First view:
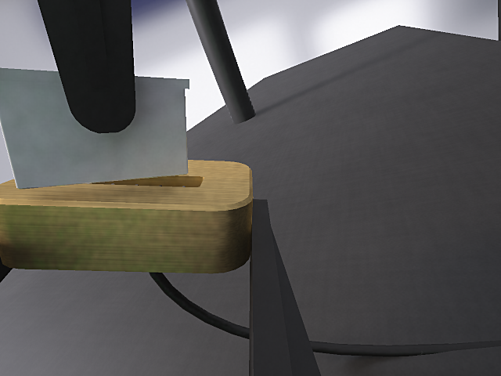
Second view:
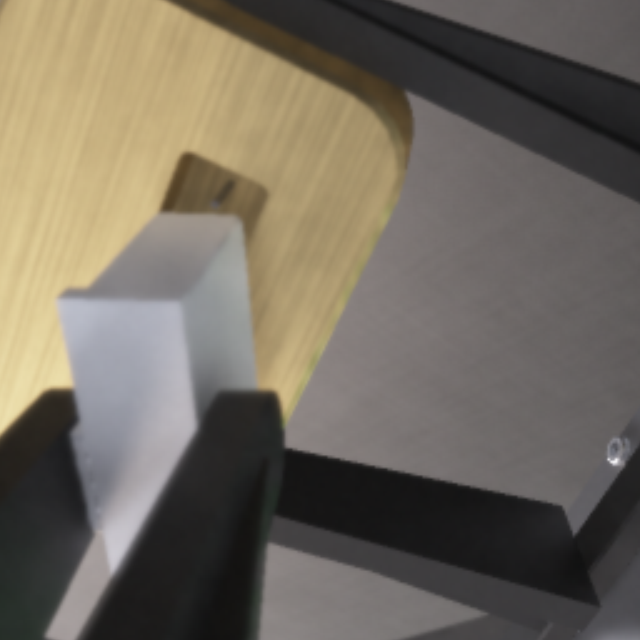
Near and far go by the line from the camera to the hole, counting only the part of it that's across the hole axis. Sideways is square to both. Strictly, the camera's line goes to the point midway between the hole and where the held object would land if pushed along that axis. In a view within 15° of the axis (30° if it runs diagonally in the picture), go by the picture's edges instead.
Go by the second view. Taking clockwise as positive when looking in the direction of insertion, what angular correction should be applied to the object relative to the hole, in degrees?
25°

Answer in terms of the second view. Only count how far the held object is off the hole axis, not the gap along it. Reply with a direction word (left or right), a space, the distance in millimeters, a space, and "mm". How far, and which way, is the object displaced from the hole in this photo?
right 6.6 mm

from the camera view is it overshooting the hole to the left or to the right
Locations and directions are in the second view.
to the right

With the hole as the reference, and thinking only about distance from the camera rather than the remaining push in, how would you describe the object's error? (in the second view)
Further from the camera than the target

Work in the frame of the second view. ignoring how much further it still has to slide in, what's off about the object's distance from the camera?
it's too far
